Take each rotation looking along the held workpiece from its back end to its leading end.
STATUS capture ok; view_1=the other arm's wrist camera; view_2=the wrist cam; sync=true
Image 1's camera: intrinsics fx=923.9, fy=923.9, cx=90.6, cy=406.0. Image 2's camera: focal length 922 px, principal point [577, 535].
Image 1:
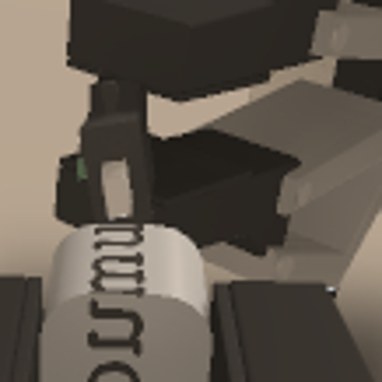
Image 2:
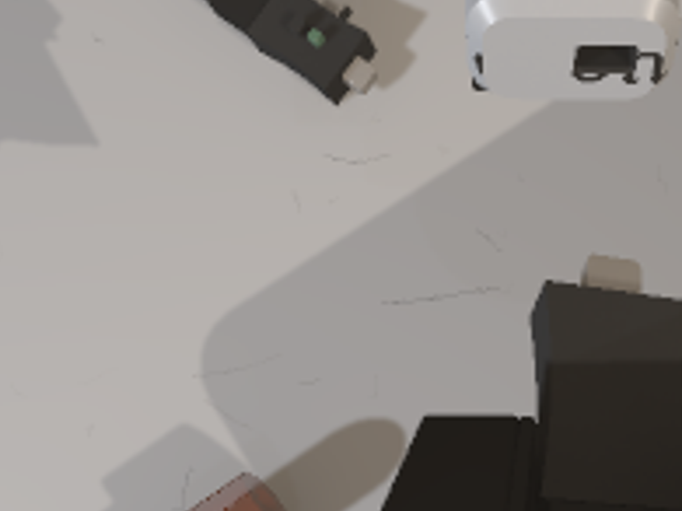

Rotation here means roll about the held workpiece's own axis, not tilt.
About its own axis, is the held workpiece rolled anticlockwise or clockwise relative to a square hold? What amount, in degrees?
15° clockwise
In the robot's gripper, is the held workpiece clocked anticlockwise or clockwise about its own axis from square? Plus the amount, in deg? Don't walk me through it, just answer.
15° clockwise
